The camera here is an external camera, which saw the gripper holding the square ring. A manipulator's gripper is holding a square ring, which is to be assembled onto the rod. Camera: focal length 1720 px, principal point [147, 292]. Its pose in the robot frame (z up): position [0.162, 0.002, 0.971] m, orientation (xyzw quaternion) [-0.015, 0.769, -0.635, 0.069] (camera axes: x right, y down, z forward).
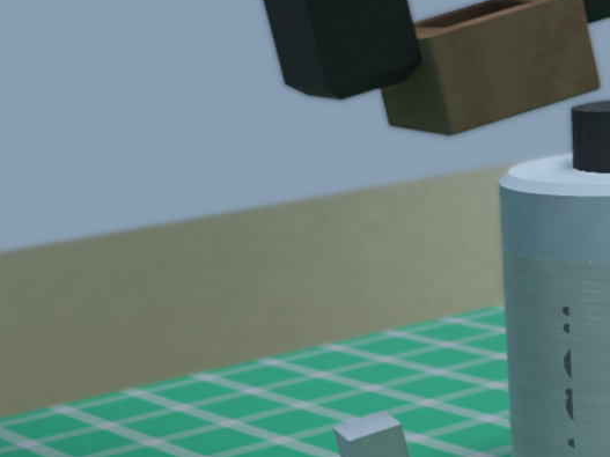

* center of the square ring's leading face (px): [491, 108]
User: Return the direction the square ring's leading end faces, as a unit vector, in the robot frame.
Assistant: [-0.18, -0.05, -0.98]
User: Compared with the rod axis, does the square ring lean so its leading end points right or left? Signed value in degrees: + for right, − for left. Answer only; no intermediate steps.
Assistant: 0
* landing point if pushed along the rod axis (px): [551, 367]
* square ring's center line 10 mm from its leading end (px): [473, 31]
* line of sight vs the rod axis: 72°
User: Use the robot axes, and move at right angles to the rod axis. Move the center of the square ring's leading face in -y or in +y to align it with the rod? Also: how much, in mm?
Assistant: +y, 6.5 mm
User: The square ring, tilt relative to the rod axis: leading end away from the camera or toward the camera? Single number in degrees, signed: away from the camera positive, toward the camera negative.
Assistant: 0
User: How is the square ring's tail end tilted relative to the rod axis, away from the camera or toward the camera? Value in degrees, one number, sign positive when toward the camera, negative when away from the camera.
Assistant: 0
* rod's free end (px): [366, 425]
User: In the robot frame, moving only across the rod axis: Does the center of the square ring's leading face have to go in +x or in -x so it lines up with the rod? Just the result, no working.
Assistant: +x
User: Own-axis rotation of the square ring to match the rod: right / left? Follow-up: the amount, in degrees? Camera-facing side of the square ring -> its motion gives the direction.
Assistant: left, 3°
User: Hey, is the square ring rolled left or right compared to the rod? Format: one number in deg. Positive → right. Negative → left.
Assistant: 3
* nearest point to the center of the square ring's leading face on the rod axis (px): [299, 166]
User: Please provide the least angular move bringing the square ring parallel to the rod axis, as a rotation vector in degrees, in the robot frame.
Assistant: [0, 0, 0]
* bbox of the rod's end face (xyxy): [332, 410, 401, 441]
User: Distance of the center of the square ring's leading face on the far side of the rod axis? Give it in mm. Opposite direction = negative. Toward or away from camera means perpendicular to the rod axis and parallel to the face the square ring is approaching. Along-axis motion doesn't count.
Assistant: 6.7
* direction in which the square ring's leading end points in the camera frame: [0.27, 0.94, 0.21]
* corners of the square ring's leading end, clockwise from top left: [386, 127], [529, 82], [604, 88], [449, 137]
